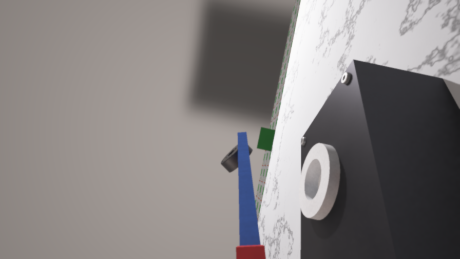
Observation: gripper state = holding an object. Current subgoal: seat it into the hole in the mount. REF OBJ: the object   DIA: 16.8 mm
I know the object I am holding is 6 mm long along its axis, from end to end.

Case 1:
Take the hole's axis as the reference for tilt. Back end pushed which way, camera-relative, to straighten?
Away from the camera.
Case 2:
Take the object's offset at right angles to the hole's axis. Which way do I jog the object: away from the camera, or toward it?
toward
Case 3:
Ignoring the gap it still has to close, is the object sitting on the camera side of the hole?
No
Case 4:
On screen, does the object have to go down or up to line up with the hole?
Down
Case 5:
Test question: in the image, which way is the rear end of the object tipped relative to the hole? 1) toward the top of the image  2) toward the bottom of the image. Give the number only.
1
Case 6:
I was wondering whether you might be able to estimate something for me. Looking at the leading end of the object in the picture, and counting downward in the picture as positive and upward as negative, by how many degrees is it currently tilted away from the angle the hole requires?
+33°
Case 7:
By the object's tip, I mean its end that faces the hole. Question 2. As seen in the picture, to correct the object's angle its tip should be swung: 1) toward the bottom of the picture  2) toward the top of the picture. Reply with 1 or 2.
2
